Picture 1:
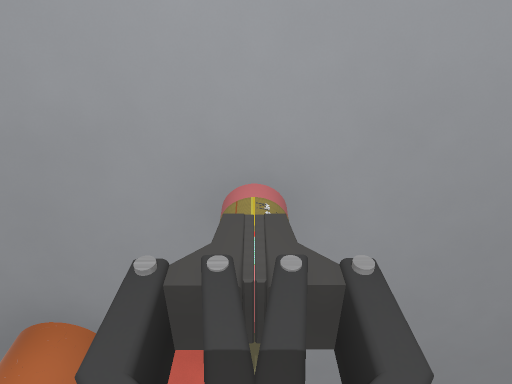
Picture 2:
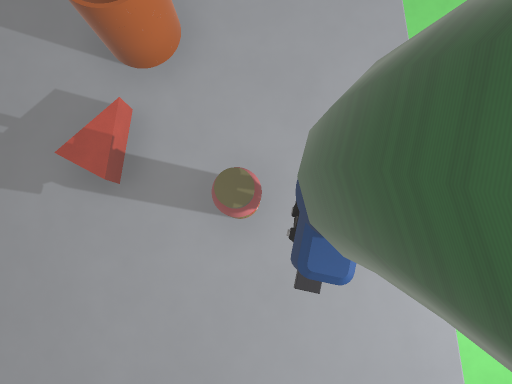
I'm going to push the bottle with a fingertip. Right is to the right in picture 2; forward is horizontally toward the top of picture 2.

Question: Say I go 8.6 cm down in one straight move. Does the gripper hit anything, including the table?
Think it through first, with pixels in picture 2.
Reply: Path of the gripper's tip: (309, 205) to (295, 210)
Height above the table: 9.8 cm to 1.3 cm
Nothing is in the way.
Answer: No
